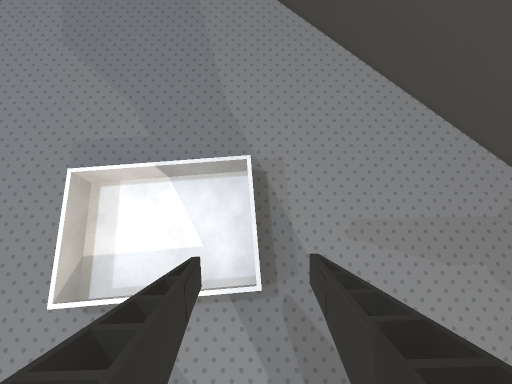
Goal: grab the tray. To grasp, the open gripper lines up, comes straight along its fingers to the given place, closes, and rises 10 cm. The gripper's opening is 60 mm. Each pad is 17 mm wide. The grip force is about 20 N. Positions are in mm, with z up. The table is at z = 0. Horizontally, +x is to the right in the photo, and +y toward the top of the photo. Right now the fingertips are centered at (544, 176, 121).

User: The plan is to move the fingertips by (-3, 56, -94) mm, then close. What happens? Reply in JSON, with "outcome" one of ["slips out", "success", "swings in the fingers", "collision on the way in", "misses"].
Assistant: {"outcome": "success"}
